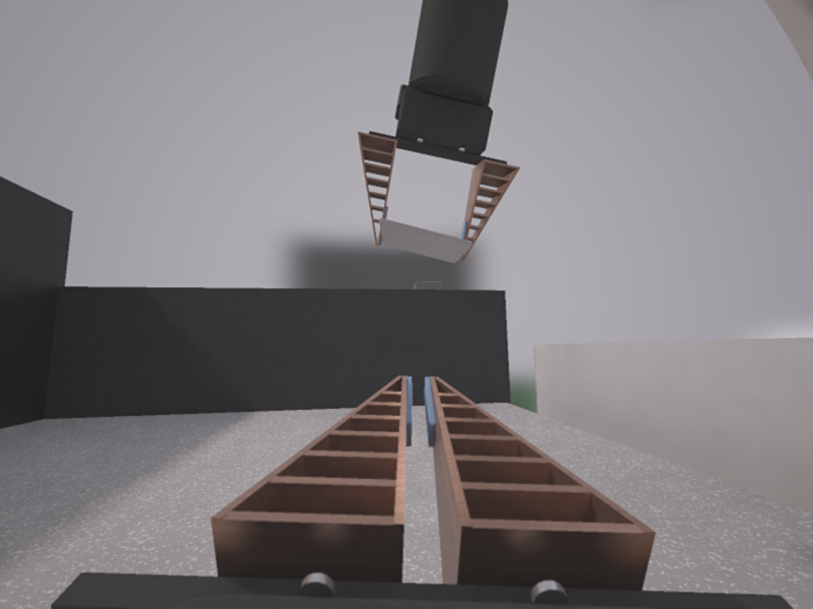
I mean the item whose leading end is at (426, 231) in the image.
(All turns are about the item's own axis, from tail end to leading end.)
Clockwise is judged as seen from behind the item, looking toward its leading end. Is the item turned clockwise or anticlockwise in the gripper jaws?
anticlockwise
